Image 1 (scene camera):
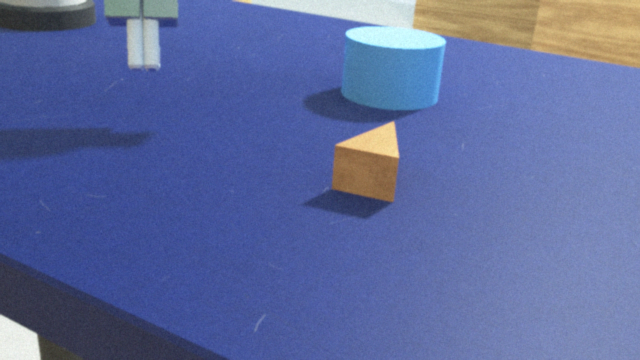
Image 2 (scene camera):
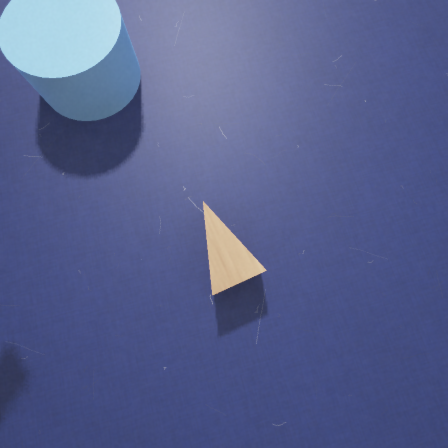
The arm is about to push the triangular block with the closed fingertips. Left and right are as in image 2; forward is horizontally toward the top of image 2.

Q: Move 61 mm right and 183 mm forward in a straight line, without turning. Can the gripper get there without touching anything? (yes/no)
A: no
